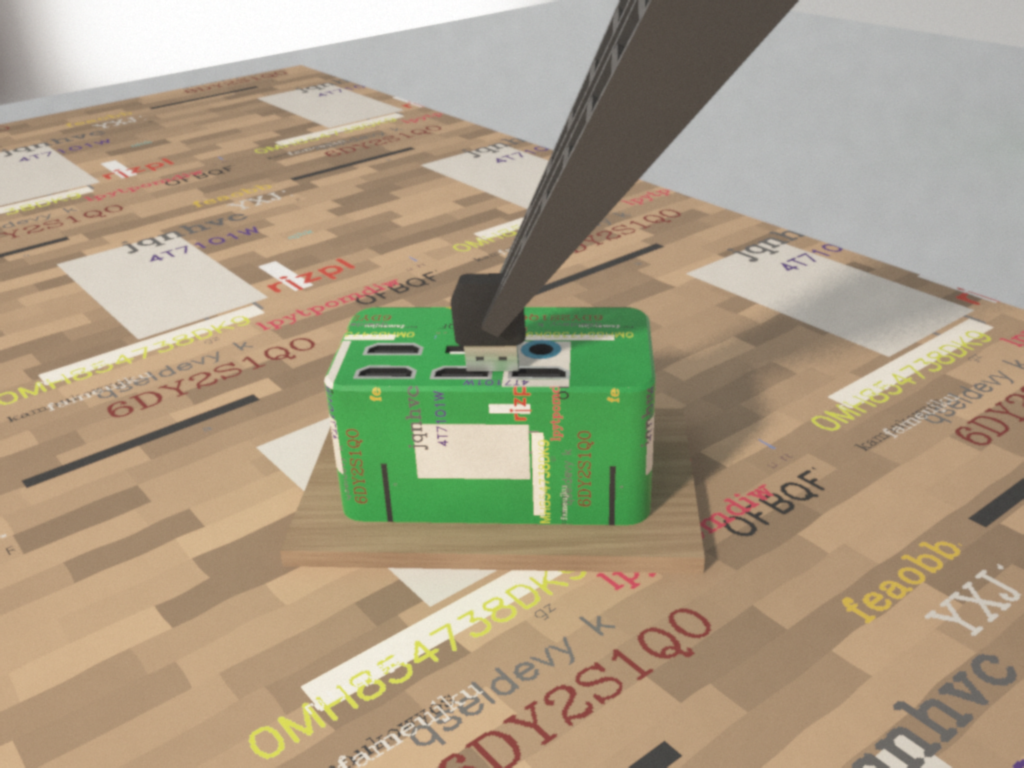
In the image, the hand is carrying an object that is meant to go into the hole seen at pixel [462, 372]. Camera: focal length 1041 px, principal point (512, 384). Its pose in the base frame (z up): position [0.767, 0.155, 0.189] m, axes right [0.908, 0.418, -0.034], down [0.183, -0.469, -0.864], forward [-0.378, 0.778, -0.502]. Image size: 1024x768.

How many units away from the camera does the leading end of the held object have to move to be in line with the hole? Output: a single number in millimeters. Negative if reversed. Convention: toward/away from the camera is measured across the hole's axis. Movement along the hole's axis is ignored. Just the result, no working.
-1
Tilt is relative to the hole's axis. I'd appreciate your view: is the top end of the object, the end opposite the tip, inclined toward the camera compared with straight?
Yes
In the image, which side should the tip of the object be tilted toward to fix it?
Left
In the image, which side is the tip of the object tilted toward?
Right
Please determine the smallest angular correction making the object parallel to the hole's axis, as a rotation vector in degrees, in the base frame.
[-6, 0, 0]
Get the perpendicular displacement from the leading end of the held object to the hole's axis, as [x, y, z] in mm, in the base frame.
[-7.0, -5.1, 0.0]
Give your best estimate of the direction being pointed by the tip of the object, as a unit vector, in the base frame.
[-0.01, 0.10, -1.00]
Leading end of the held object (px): (493, 366)
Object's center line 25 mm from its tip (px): (485, 287)
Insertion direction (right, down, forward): [0.03, 0.86, 0.50]
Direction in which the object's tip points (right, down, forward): [0.07, 0.81, 0.58]
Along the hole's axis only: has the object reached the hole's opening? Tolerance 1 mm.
Yes
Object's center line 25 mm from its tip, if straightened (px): (489, 282)
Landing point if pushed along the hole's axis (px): (493, 368)
